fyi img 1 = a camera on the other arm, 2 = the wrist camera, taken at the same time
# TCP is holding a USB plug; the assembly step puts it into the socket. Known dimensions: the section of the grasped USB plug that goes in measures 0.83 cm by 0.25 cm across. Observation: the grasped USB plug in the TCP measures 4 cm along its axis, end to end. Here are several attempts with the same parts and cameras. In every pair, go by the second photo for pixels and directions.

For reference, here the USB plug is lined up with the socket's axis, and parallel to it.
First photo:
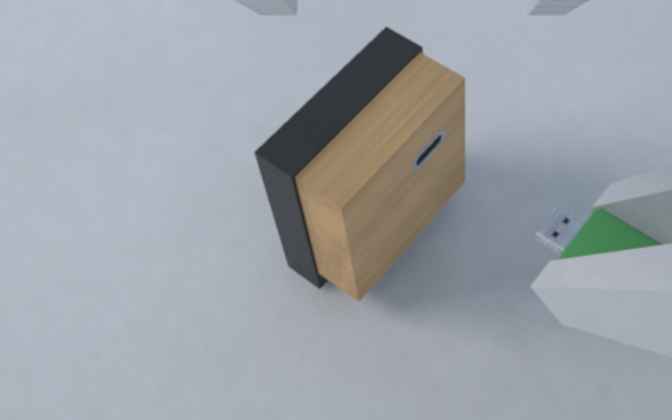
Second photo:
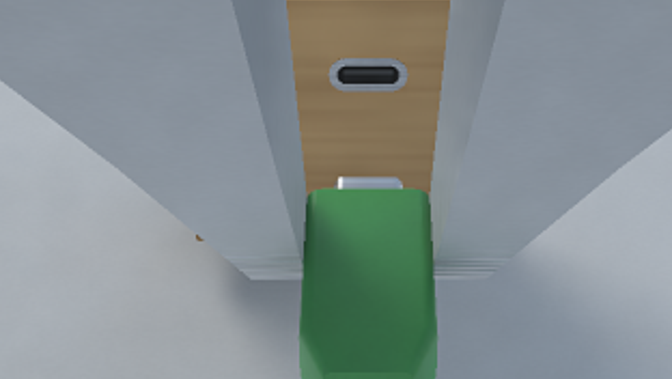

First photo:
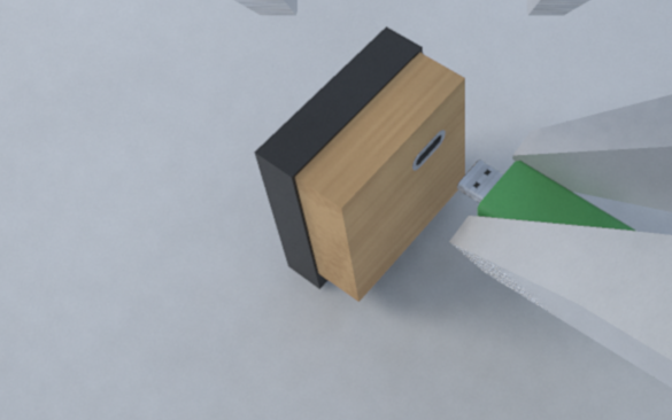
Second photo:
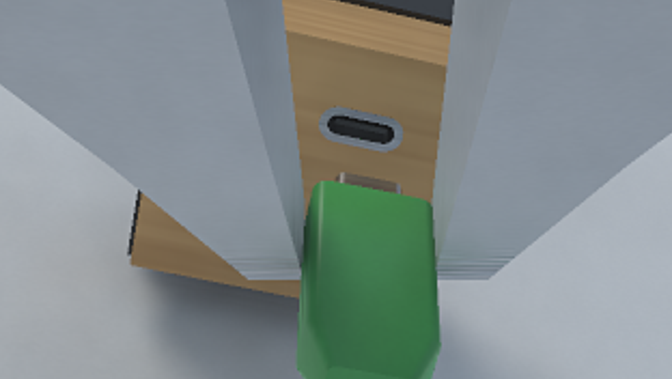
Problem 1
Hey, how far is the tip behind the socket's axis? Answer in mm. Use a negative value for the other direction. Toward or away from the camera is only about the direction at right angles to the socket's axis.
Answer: 2.7

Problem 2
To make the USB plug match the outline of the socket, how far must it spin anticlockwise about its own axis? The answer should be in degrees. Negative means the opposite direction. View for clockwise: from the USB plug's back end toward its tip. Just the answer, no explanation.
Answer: -1

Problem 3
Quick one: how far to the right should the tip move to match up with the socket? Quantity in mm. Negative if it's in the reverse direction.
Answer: -0.8

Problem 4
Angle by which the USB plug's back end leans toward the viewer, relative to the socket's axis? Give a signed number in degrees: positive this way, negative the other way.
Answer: -1

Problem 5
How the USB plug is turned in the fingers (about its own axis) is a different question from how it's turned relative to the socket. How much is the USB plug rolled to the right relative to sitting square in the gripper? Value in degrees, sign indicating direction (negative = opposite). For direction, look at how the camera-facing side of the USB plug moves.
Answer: 13
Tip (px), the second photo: (368, 184)
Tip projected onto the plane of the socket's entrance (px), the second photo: (367, 148)
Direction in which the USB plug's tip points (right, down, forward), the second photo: [0.00, -0.66, 0.75]
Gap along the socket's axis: 8.8 mm

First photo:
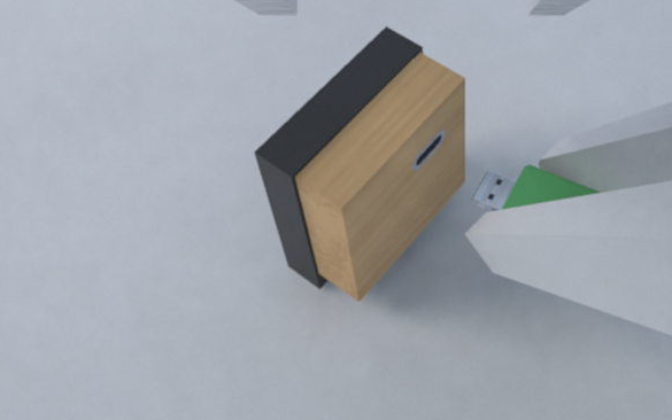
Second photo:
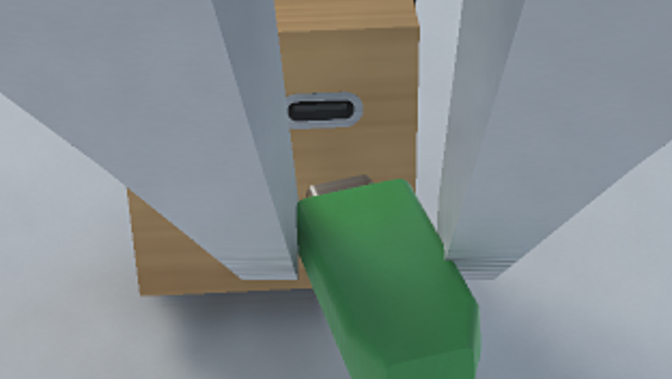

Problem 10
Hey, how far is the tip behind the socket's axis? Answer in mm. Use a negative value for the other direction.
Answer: 4.3

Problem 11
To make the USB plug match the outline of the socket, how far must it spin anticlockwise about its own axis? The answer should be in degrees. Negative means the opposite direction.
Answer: -5

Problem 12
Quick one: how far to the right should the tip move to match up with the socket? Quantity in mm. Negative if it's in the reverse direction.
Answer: -0.9

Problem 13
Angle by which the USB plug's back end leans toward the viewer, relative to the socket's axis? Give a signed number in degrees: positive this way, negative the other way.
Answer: 0

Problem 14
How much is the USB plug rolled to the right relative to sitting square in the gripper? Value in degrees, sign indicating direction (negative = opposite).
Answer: -5
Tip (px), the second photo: (338, 187)
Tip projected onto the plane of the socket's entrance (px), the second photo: (332, 139)
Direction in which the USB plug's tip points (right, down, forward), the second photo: [-0.25, -0.61, 0.75]
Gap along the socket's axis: 11.8 mm
